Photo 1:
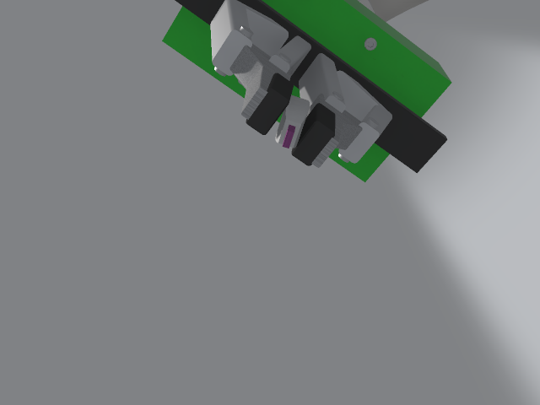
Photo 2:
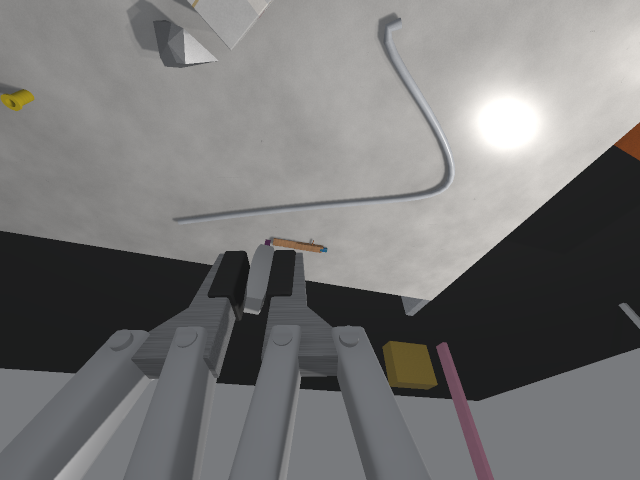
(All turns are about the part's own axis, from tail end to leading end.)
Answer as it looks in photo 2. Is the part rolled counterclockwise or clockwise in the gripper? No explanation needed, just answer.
Clockwise
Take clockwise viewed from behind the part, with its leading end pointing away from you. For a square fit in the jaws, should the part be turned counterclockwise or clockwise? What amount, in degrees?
Counterclockwise, 18 degrees
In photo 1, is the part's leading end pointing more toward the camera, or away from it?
Toward
